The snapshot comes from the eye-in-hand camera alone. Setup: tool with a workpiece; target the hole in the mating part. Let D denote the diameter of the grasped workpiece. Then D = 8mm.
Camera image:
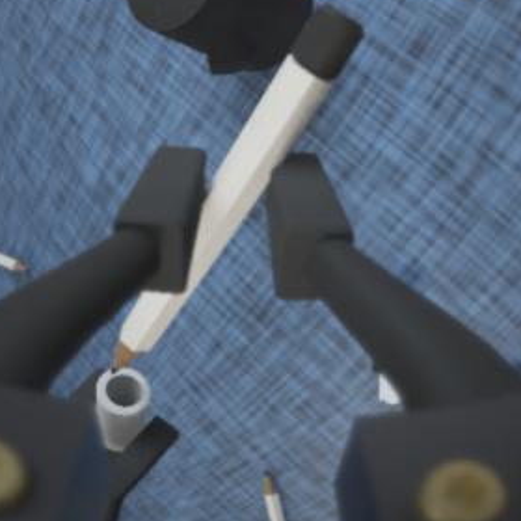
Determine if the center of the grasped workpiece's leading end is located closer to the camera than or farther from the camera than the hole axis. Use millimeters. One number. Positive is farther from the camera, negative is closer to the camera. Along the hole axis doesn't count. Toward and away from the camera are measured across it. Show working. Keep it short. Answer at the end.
Leading end at (111, 373), hole at (124, 390)
Gap along the axis ≈ 7.4 mm
Pushed straight in, it lands at (111, 385)
Its miss has a component of 2.7 px farther from the camera
Scale that way ≈ 3.41 px/mm
Offset = 2.7 / 3.41 = 0.8 mm
Answer: 0.8
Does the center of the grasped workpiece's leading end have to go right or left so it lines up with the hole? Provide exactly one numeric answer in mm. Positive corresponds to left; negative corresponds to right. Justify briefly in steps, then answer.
Leading end at (111, 373), hole at (124, 390)
Gap along the axis ≈ 7.4 mm
Pushed straight in, it lands at (111, 385)
Its miss has a component of 13.4 px left
Scale that way ≈ 3.97 px/mm
Offset = 13.4 / 3.97 = 3.4 mm
Answer: -3.4
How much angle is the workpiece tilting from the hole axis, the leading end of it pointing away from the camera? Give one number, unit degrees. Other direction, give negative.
-6
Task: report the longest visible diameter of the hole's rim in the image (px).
38 px
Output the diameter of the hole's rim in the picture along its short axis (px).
32 px
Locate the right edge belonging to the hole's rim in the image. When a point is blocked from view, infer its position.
(142, 392)
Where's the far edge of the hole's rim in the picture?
(125, 374)
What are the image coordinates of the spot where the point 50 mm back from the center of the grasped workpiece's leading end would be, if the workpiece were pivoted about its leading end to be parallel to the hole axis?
(125, 238)
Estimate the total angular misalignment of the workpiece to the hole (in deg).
16 deg
